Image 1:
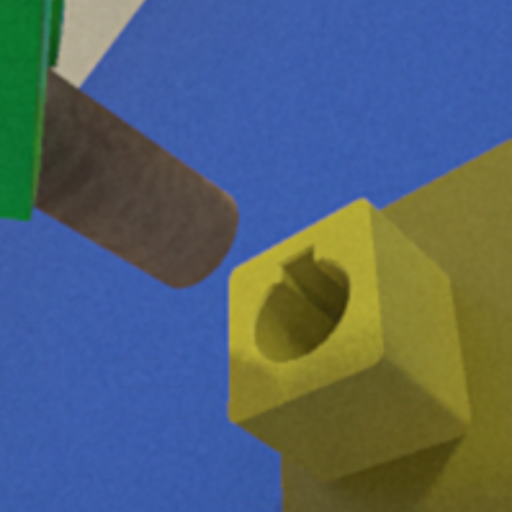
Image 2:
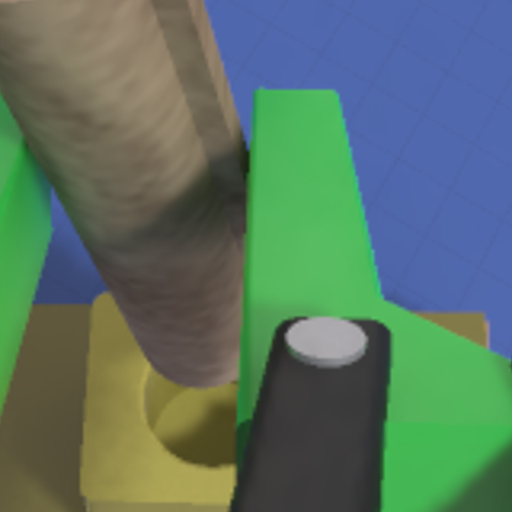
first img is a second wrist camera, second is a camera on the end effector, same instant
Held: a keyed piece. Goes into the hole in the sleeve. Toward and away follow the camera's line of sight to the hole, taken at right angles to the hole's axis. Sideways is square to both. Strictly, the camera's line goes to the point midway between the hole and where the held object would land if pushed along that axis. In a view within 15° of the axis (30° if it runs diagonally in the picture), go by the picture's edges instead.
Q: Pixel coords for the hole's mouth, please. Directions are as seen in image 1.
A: (297, 310)
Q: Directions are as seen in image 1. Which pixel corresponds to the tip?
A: (195, 239)
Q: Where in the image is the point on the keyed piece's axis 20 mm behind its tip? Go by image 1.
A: (81, 165)
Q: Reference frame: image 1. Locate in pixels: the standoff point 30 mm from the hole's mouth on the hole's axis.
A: (146, 190)
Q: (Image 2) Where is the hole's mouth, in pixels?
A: (213, 395)
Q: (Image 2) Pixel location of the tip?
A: (204, 322)
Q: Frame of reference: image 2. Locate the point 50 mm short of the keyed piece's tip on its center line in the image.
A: (99, 82)
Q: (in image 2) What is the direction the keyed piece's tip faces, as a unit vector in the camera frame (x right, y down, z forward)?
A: [0.14, 0.48, 0.86]
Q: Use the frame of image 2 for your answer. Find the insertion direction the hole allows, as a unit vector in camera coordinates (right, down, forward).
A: [0.01, 0.49, 0.87]
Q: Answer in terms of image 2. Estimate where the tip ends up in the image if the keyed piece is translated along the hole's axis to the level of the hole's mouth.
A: (209, 389)
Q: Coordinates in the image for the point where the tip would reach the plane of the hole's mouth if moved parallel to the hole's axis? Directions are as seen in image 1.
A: (293, 315)
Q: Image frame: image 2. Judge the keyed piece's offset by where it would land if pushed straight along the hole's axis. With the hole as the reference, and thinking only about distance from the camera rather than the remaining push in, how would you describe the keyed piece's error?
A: Further from the camera than the target
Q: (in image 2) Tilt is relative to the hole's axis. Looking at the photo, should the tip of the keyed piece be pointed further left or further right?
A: It should be pointed further left.
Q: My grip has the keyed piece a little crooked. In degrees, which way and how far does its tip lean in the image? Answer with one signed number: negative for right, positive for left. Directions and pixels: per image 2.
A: -7°
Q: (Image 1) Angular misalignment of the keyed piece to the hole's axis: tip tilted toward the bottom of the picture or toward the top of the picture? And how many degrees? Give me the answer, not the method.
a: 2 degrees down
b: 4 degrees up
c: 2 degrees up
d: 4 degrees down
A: b
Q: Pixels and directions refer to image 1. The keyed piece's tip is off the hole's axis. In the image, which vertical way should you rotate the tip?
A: Down
